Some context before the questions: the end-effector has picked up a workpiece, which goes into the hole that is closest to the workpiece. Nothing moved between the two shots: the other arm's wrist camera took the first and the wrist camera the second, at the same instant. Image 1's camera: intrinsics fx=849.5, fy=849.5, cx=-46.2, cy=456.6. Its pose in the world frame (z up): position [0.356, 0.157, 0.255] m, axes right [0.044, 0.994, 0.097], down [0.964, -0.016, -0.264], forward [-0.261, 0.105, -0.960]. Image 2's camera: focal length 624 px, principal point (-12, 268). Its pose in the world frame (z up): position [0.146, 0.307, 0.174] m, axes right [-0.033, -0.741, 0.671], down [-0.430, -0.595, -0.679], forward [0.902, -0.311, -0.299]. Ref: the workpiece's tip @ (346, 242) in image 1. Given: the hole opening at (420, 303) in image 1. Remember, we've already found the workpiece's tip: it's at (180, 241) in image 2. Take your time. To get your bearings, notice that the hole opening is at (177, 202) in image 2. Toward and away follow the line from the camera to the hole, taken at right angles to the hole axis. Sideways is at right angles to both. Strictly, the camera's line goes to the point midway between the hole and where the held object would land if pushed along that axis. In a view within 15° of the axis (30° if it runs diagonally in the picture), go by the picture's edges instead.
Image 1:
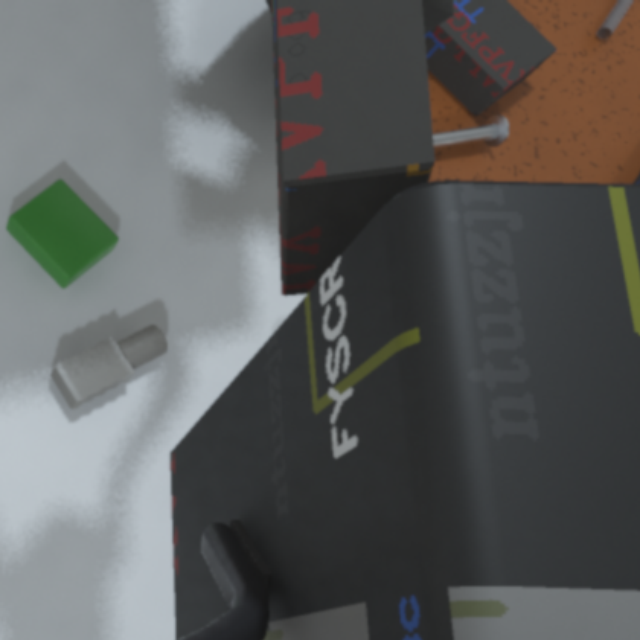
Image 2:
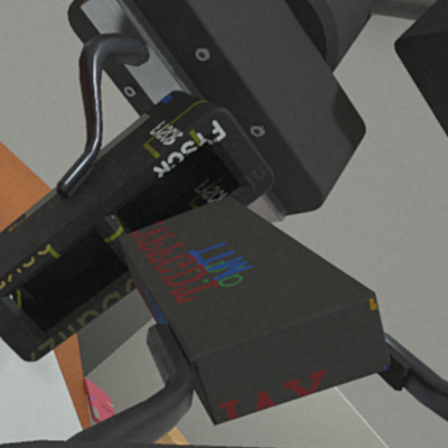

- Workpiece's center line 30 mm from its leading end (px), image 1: (335, 40)
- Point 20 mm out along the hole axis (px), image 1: (403, 154)
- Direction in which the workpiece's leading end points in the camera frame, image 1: [-0.06, 0.97, -0.23]
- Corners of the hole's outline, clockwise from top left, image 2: (112, 217), (209, 141), (243, 187), (147, 259)
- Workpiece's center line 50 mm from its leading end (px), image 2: (248, 315)
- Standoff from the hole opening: 11 mm
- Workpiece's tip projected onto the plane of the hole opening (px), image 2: (170, 228)
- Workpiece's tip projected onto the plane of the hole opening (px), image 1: (353, 323)
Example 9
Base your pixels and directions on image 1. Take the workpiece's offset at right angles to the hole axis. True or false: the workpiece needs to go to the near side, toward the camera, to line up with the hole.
True
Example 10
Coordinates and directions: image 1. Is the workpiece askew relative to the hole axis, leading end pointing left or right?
Left
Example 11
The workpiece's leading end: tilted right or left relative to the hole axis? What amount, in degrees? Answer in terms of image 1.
Left, 2°
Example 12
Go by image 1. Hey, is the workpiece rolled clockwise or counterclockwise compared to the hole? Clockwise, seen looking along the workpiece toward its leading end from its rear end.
Clockwise
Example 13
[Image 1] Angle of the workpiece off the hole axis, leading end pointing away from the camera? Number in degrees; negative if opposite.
1
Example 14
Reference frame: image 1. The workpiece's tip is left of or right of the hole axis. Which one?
Left
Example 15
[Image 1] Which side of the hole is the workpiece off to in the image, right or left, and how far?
Left, 7 mm
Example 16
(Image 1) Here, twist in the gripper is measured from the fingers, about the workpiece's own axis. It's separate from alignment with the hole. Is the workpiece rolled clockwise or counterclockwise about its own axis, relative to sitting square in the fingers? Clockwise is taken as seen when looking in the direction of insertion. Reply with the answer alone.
Counterclockwise
